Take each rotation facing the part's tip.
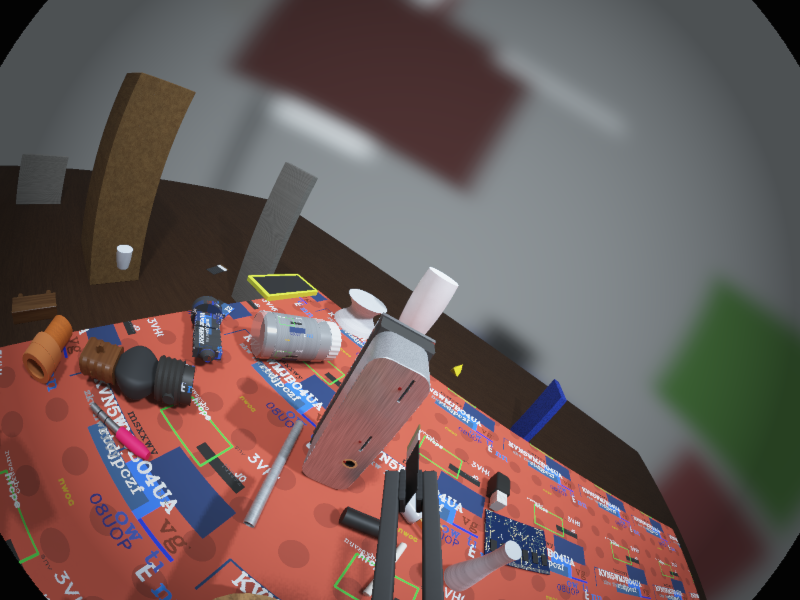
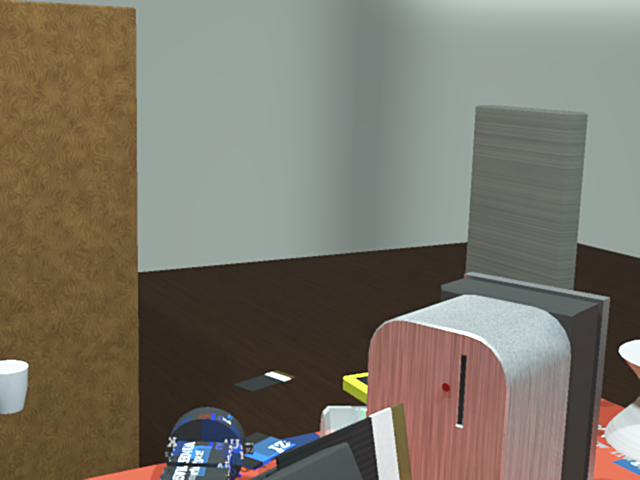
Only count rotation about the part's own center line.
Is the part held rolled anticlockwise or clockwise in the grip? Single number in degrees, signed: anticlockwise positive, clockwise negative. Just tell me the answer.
19
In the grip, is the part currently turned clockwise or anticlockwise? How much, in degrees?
19° anticlockwise
